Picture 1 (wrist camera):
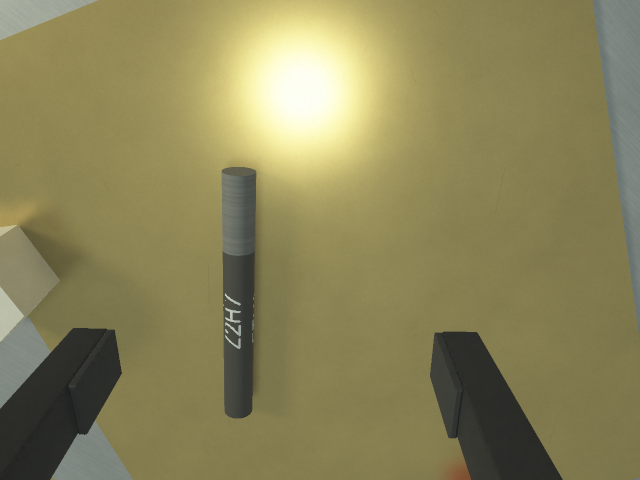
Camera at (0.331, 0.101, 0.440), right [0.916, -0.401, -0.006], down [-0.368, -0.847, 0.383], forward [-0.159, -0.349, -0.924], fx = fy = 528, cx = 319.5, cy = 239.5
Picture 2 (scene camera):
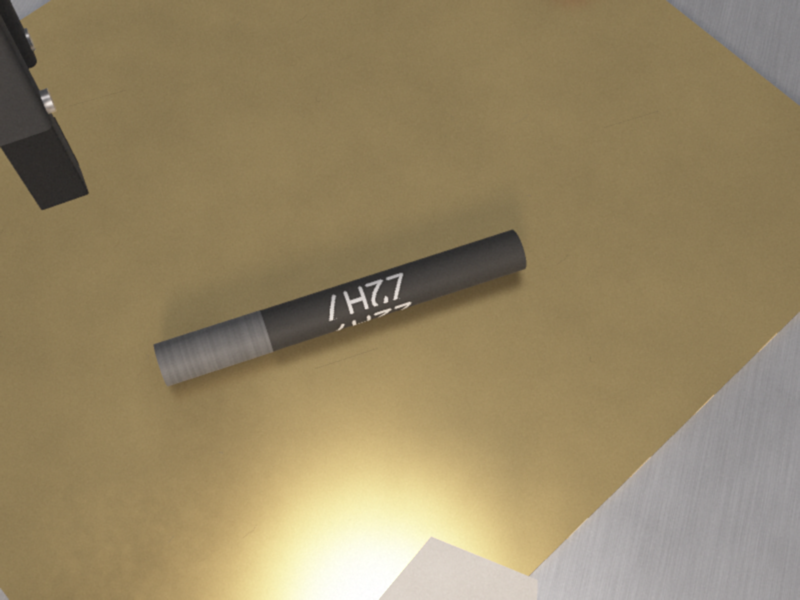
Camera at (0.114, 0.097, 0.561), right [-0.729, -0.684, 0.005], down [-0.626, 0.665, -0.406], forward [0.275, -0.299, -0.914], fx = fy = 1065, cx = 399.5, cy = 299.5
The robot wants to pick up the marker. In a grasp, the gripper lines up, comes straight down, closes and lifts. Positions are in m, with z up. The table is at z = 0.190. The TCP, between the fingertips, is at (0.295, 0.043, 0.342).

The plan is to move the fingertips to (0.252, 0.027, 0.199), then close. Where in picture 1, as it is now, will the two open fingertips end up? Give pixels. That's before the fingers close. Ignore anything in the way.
(165, 238) and (304, 239)

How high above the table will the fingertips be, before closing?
0.009 m

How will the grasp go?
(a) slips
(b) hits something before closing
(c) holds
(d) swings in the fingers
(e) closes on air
c
